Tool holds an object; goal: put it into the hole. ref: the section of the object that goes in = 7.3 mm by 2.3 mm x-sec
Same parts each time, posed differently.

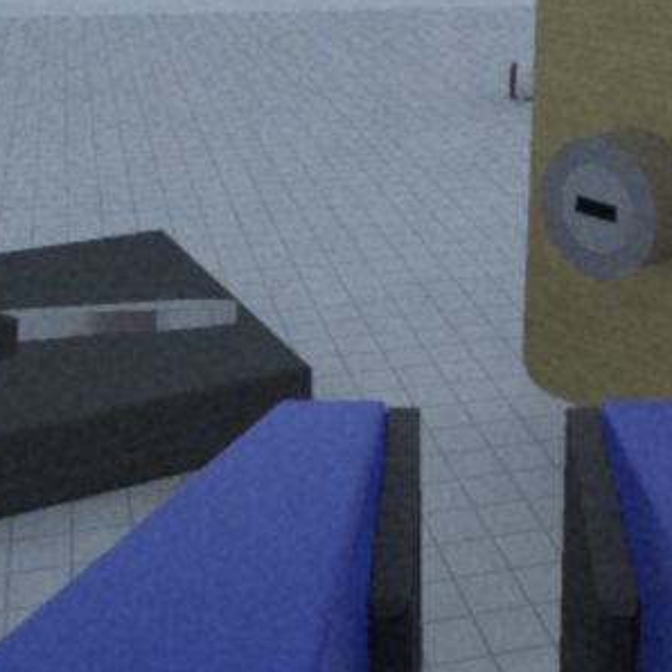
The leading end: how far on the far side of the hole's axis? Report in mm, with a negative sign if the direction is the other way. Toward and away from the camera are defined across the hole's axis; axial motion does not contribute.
0.7

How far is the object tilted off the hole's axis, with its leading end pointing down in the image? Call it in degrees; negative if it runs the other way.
12

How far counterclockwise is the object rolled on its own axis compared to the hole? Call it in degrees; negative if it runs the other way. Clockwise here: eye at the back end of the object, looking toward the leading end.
12

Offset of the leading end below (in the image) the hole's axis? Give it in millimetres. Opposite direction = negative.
-1.8

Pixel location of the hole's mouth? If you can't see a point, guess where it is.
[596, 209]

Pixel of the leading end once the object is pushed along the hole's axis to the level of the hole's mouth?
[589, 198]

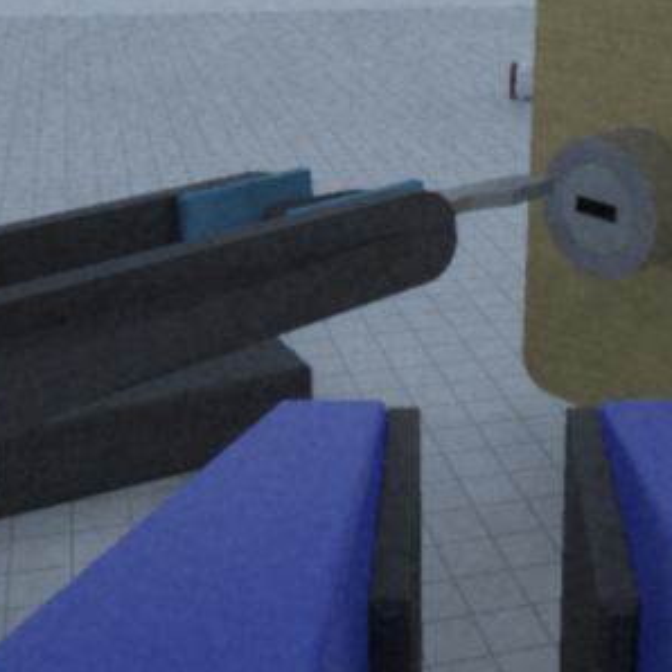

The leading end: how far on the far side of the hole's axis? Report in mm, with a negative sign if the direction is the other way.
3.9

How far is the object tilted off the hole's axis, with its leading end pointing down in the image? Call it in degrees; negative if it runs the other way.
3

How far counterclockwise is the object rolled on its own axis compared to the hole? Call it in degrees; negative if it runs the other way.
2

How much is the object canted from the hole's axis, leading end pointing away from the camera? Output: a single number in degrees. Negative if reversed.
-1

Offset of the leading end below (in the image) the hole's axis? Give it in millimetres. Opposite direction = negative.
-5.6

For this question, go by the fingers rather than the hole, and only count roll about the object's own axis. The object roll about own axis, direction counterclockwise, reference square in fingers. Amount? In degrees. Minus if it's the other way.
-6

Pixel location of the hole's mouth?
[596, 209]

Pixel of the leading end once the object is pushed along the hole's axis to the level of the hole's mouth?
[565, 179]

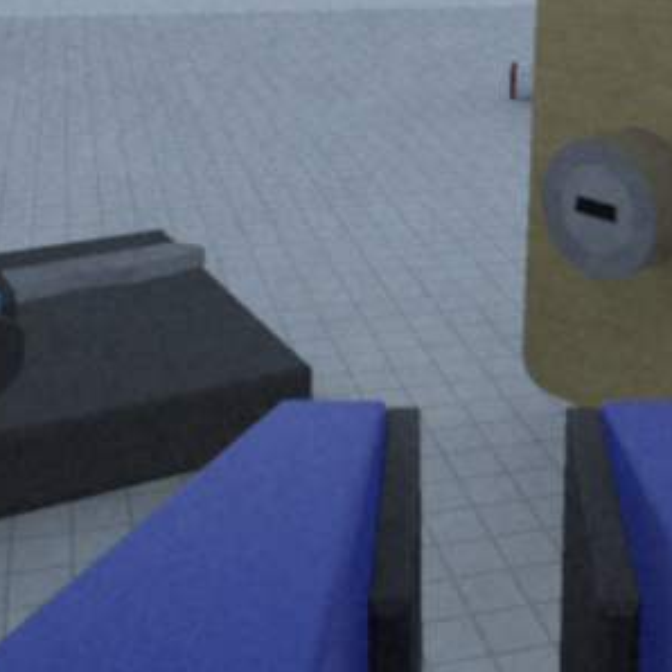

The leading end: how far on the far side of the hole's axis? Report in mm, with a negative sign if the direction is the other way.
33.1

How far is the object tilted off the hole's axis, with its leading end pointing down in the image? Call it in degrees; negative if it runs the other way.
5

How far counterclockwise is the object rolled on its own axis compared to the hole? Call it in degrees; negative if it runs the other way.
-1

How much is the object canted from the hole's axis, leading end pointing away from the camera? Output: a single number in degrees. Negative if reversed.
-12

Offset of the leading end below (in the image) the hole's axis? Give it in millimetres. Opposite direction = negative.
-9.7

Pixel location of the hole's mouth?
[596, 209]

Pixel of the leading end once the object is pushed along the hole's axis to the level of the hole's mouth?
[433, 192]

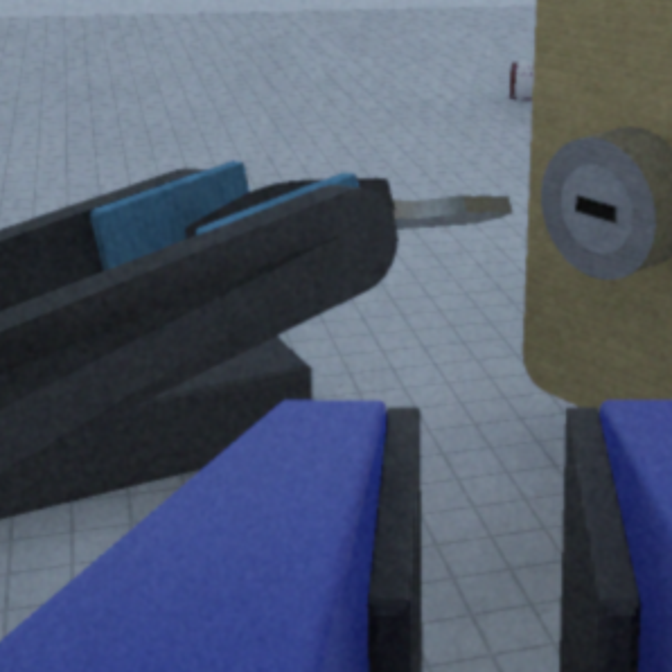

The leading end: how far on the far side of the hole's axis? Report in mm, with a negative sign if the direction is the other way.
-2.0

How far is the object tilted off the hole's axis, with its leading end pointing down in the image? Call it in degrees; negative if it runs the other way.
9

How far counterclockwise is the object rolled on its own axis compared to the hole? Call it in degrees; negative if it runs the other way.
31

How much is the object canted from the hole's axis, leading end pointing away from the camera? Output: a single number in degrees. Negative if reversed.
4

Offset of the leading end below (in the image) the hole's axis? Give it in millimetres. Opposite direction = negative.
-4.1

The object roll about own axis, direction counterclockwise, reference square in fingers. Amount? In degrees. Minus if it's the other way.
23

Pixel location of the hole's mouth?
[596, 209]

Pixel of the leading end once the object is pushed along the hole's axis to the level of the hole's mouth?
[597, 179]

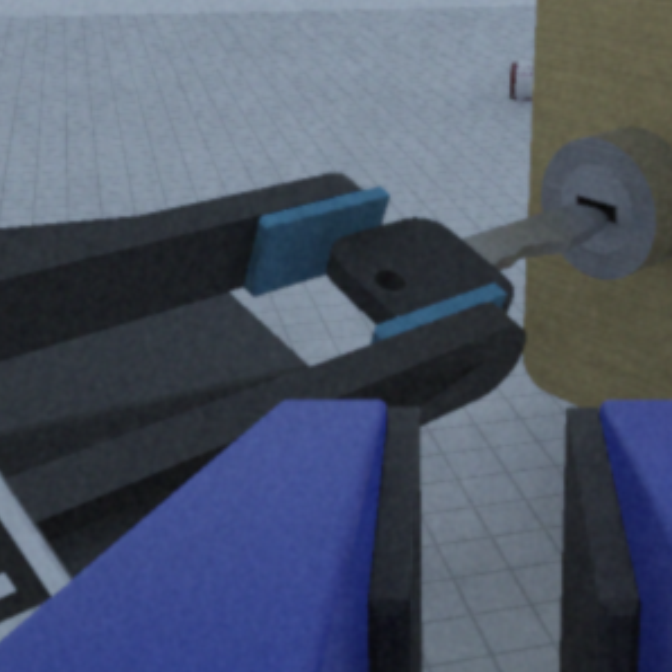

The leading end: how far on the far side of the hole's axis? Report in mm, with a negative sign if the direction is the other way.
-0.3

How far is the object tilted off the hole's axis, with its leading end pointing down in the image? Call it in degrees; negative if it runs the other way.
0

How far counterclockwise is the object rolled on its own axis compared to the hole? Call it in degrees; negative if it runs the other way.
-20

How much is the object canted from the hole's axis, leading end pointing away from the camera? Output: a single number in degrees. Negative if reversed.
0

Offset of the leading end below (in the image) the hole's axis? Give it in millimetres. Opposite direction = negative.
1.6

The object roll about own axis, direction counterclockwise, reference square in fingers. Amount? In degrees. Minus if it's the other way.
0

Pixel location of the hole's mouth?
[596, 209]

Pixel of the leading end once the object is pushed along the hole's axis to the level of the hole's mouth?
[601, 219]

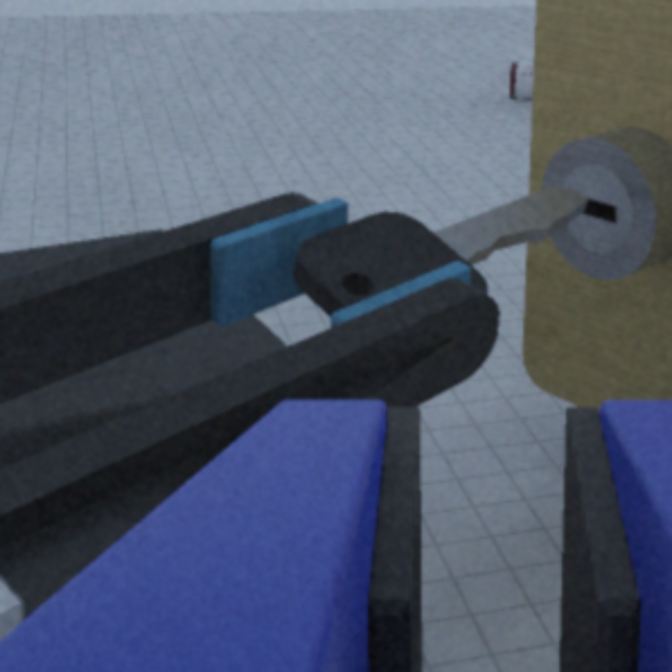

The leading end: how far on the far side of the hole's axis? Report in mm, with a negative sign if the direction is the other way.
-2.9

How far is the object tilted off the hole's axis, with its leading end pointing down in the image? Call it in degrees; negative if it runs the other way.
-3

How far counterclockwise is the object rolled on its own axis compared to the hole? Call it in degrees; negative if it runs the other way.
-21

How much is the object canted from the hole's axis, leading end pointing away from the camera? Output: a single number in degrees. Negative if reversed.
-2

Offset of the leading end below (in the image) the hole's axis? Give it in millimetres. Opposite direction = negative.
-1.7

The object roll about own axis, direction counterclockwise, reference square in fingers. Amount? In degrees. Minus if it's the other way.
-14

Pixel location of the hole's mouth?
[596, 209]

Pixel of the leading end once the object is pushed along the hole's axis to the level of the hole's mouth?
[606, 193]

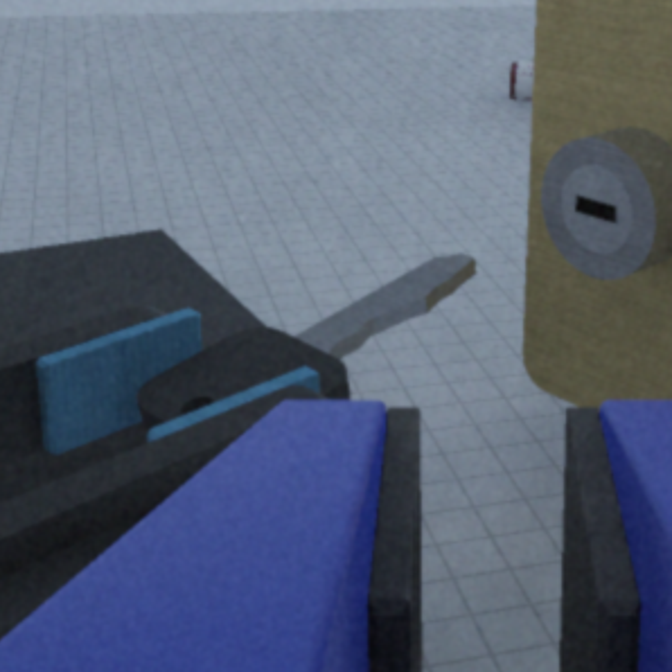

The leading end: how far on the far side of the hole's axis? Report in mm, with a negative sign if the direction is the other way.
-0.2

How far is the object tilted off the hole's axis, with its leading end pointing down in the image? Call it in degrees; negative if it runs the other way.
-9

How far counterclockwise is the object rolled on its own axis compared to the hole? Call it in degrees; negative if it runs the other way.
0

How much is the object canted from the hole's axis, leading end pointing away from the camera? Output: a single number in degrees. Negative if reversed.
-6

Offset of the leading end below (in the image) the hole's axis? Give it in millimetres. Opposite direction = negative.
1.7

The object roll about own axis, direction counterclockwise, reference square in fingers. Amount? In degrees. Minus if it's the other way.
0

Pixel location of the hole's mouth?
[596, 209]

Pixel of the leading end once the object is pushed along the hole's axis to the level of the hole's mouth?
[600, 219]

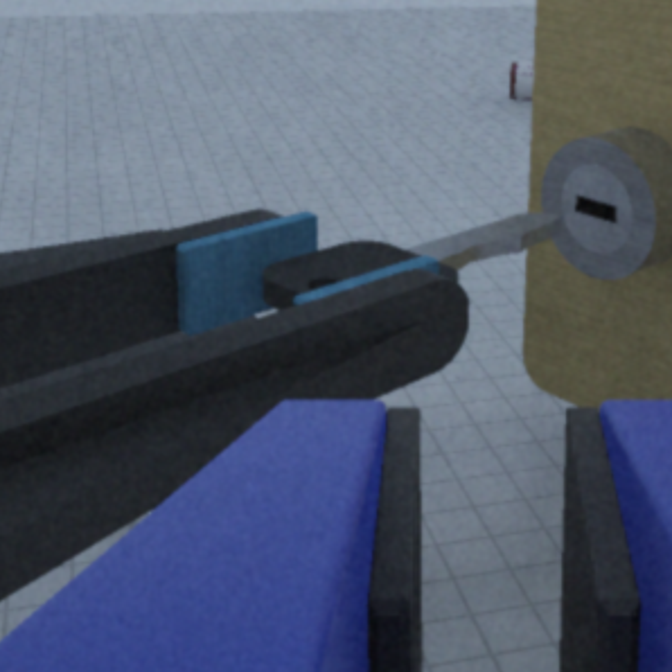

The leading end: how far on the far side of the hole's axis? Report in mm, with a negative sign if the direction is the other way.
0.0

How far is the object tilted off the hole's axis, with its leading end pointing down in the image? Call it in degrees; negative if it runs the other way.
0

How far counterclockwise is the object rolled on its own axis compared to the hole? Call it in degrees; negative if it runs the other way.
0

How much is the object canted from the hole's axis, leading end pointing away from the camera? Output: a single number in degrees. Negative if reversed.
0

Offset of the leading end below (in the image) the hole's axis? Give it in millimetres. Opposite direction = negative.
0.0

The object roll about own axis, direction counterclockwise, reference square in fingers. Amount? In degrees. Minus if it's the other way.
0

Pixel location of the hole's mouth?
[596, 209]

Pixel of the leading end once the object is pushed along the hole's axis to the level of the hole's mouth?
[596, 209]
